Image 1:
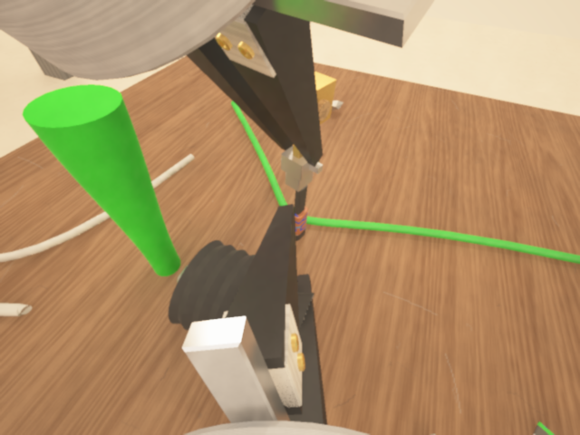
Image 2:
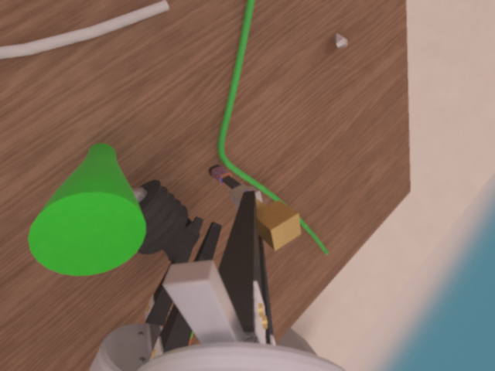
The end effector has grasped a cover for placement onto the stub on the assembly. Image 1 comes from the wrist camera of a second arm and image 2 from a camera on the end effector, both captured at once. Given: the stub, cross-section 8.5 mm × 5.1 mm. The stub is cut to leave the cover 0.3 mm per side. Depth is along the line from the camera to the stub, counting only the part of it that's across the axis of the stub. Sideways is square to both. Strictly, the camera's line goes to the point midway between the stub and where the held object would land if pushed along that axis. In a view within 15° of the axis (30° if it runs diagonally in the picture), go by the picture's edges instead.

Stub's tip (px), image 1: (301, 186)
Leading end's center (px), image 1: (298, 182)
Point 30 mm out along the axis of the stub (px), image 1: (305, 150)
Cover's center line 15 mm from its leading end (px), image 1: (300, 164)
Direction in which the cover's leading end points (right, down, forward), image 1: [-0.05, 0.65, 0.76]
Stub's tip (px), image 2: (238, 187)
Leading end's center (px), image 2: (237, 192)
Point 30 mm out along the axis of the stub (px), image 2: (255, 201)
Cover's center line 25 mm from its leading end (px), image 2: (252, 204)
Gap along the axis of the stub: 7 mm
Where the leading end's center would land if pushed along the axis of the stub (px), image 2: (234, 189)
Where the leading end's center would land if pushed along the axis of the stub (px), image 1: (298, 189)
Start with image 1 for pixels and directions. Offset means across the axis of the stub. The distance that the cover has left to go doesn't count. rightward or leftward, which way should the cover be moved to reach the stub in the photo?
rightward
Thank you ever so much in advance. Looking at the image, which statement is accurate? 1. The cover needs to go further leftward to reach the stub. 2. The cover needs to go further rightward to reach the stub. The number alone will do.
2
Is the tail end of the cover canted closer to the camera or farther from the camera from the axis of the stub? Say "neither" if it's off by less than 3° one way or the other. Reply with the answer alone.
neither
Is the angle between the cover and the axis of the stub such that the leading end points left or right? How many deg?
0°
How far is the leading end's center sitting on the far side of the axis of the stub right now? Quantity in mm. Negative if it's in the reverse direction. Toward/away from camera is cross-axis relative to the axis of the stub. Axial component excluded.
-3
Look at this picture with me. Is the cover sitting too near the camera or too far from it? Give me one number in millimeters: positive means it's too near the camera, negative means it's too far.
+3 mm
